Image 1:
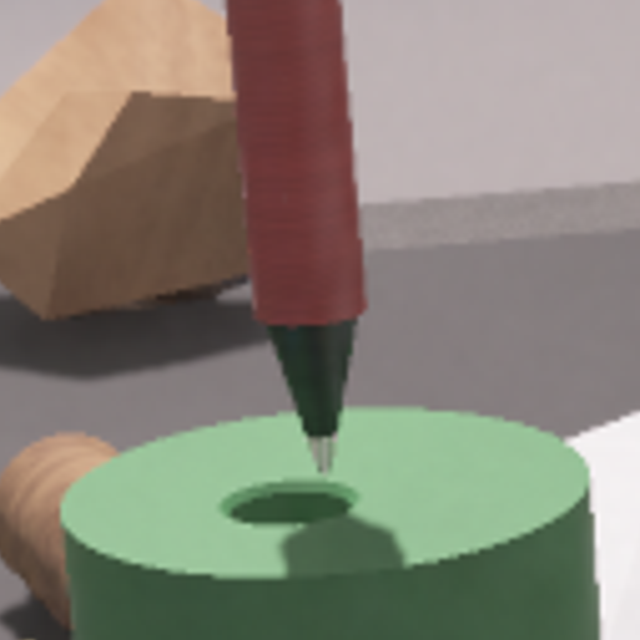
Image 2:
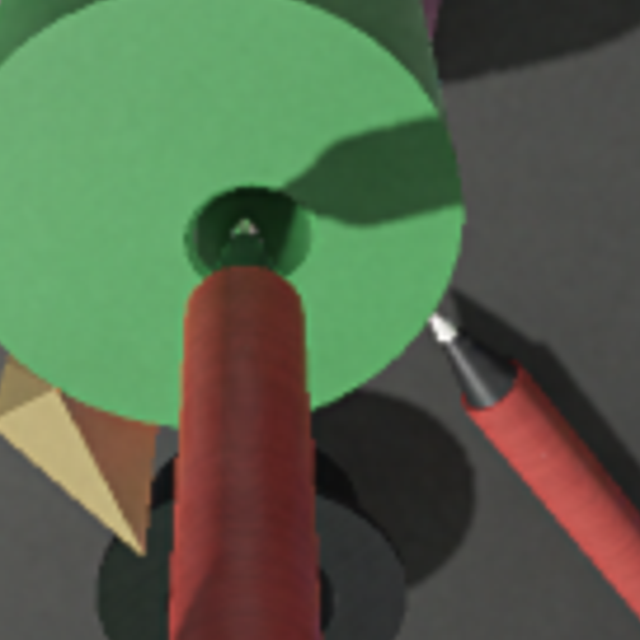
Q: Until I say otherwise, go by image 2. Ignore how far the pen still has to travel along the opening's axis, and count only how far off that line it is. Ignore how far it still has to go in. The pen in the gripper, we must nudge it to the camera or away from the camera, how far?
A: Away from the camera, 3.4 mm.
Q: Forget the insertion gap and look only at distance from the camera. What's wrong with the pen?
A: Too close to the camera.
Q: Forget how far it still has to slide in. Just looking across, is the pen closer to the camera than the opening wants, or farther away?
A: closer
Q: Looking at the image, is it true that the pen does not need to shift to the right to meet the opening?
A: No
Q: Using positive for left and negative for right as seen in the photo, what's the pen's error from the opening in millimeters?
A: +0.7 mm
